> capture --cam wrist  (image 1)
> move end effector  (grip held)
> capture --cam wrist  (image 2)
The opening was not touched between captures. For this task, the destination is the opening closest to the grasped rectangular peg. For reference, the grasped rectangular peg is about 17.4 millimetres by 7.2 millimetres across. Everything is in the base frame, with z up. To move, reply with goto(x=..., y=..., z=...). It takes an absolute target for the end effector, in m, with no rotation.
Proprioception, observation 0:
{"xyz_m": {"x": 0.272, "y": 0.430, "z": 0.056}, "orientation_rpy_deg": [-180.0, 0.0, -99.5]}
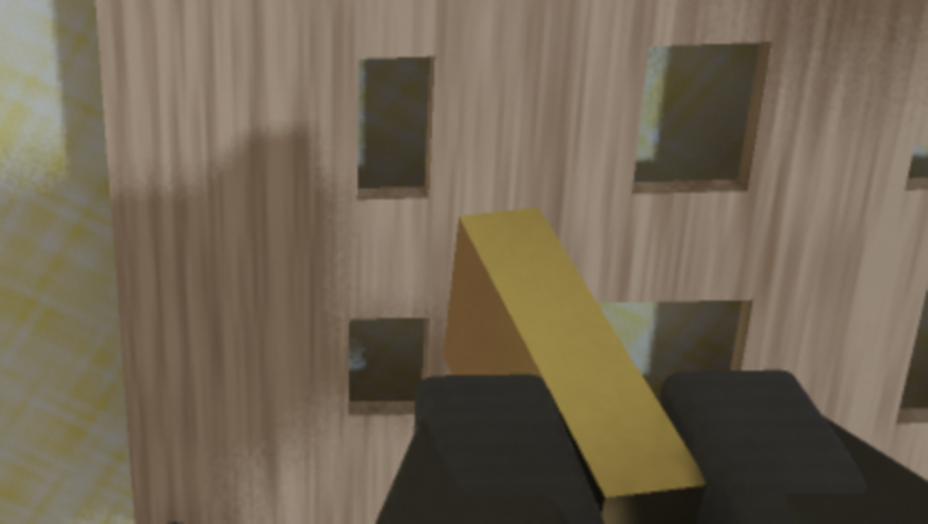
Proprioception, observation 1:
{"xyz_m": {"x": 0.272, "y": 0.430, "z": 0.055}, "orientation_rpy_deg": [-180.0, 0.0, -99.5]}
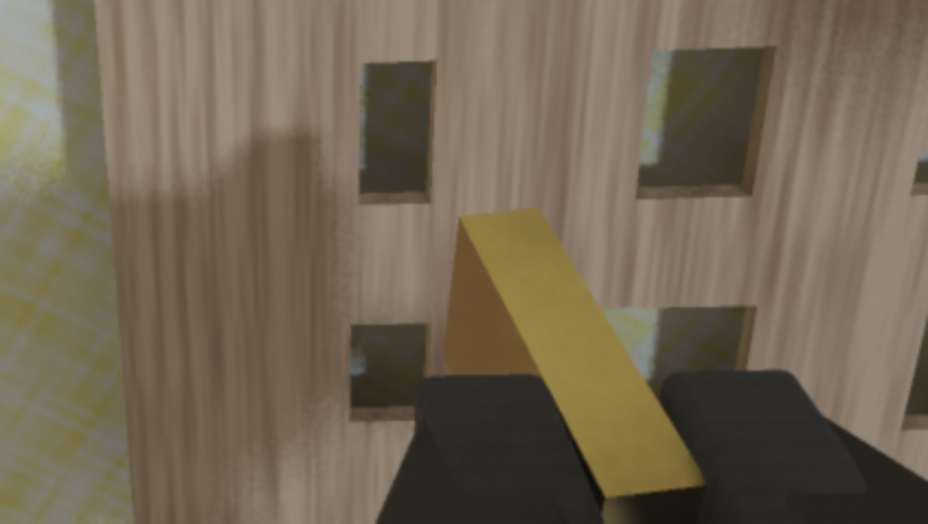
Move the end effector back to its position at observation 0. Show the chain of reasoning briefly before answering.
Now at {"x": 0.272, "y": 0.430, "z": 0.055}
Move by {"x": 0.000, "y": 0.000, "z": 0.001}
x: 0.272 + 0.000 = 0.272
y: 0.430 + 0.000 = 0.430
z: 0.055 + 0.001 = 0.056
=> goto(x=0.272, y=0.430, z=0.056)
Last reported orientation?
[-180.0, 0.0, -99.5]
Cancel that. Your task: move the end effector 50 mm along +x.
goto(x=0.322, y=0.430, z=0.055)
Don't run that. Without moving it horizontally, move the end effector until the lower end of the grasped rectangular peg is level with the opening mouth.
goto(x=0.272, y=0.430, z=0.026)
